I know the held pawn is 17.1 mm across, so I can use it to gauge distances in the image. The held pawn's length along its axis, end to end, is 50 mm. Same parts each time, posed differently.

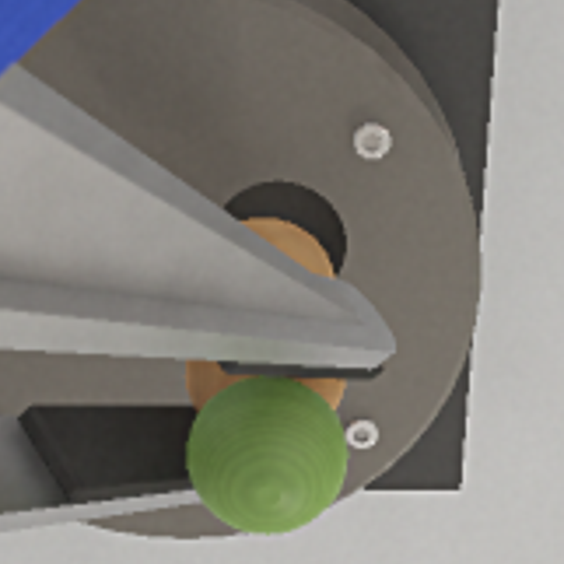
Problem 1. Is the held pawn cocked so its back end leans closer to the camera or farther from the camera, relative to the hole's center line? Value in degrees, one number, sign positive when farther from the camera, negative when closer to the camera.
-2

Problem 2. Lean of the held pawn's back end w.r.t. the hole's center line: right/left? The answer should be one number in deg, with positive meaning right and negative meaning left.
2
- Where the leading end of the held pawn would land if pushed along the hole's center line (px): (266, 242)
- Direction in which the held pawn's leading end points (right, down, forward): [-0.12, -0.49, 0.86]

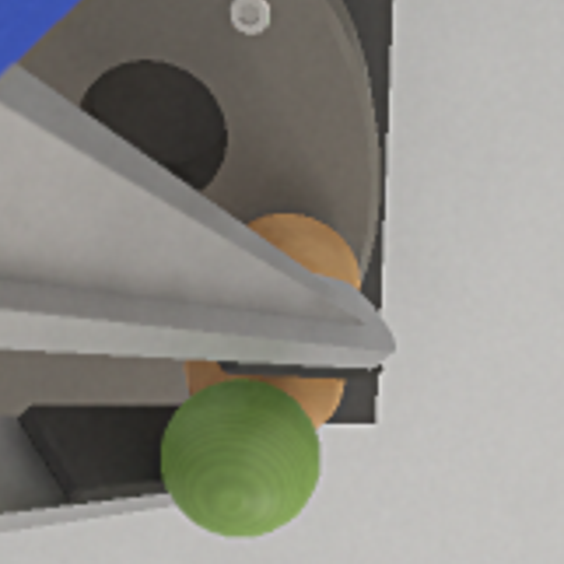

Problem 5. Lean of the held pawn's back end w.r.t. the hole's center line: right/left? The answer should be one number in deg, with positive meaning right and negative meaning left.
-6
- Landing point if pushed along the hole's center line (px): (290, 269)
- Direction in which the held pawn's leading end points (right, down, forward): [0.02, -0.51, 0.86]

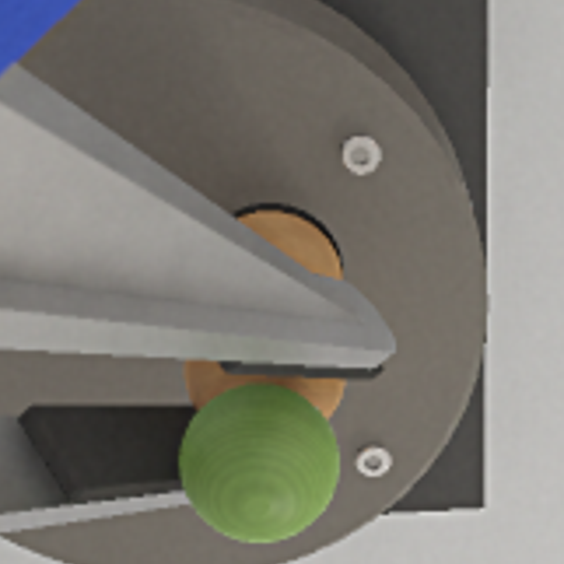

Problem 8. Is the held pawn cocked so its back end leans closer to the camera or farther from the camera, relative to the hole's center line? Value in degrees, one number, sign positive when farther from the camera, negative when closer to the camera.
1

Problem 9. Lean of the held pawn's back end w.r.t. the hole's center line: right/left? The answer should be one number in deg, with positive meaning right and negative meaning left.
-1
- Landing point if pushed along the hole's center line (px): (271, 270)
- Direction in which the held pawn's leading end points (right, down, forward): [-0.08, -0.53, 0.85]

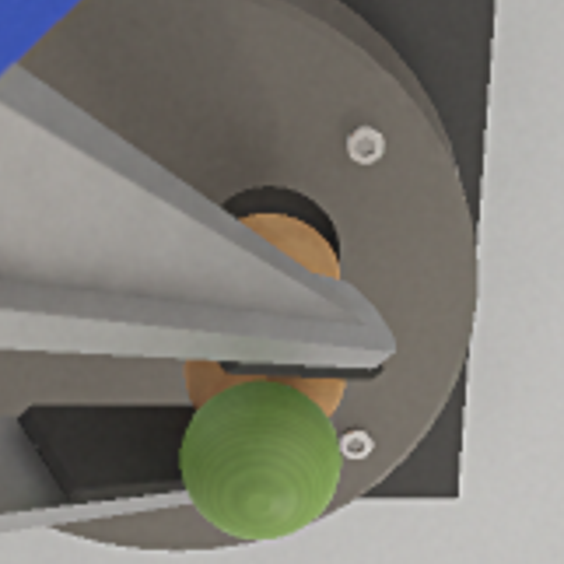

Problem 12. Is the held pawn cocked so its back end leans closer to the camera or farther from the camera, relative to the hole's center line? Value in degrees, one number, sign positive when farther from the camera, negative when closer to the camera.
0

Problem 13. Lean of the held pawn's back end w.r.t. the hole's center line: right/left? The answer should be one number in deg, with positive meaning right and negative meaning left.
0
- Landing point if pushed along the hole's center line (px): (271, 251)
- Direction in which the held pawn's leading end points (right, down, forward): [-0.08, -0.52, 0.85]

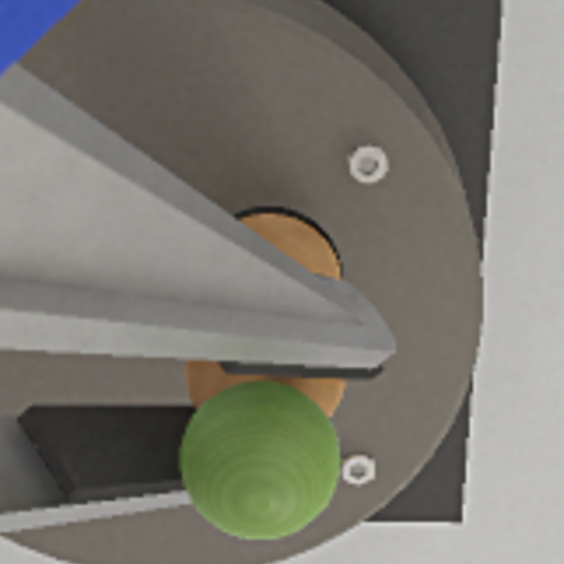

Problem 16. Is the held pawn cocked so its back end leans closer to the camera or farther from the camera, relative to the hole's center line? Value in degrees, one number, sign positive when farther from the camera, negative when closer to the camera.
0

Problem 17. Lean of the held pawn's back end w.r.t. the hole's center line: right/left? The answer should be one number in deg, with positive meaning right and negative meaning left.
0
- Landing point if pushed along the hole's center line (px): (270, 272)
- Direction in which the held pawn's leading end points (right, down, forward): [-0.08, -0.51, 0.85]

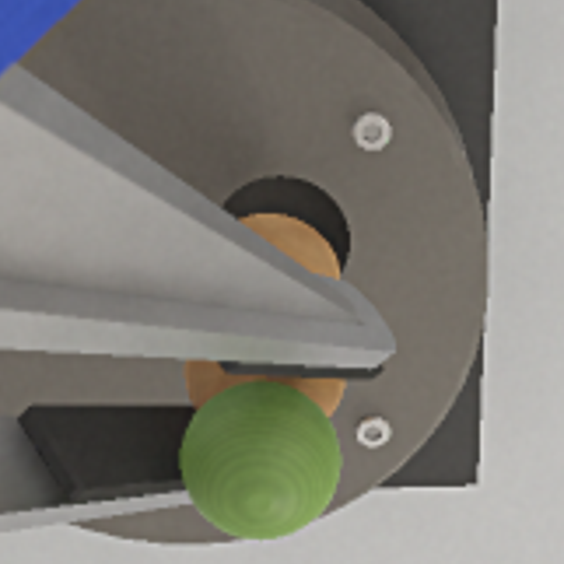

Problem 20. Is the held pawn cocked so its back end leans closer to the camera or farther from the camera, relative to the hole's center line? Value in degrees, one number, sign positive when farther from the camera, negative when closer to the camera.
0

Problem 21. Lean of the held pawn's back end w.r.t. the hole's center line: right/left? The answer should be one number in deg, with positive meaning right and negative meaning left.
0
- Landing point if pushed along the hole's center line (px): (271, 249)
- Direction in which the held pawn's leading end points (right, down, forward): [-0.08, -0.52, 0.85]

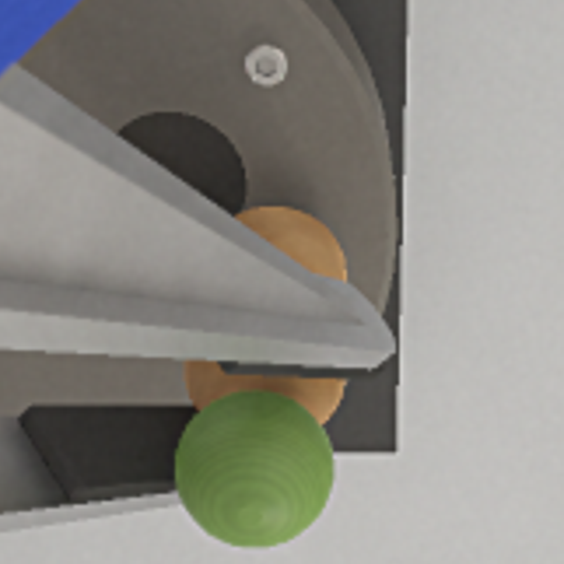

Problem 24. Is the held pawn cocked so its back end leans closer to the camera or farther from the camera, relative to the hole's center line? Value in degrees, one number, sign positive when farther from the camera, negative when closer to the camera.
3

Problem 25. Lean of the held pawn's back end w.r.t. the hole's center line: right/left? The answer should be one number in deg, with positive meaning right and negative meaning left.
-1
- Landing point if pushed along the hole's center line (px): (276, 258)
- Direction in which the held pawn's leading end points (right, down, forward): [-0.05, -0.56, 0.83]

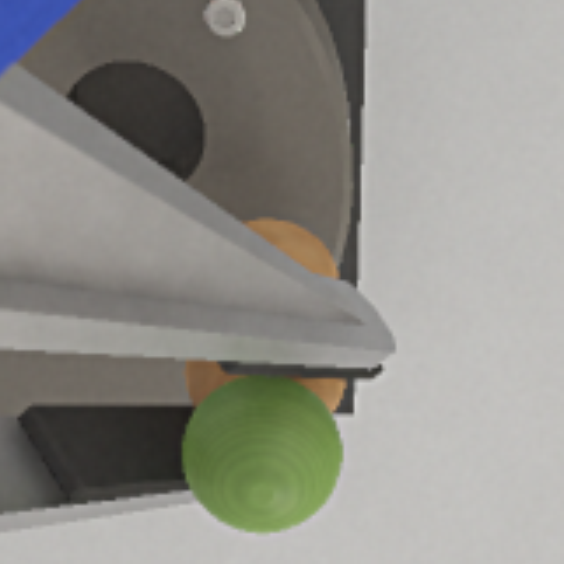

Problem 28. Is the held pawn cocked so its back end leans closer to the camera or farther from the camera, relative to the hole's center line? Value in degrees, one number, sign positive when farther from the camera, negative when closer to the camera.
-2

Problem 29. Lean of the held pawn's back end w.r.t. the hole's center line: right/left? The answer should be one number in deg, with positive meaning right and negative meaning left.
0
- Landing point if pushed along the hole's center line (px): (270, 252)
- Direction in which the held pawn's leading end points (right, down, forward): [-0.09, -0.48, 0.87]
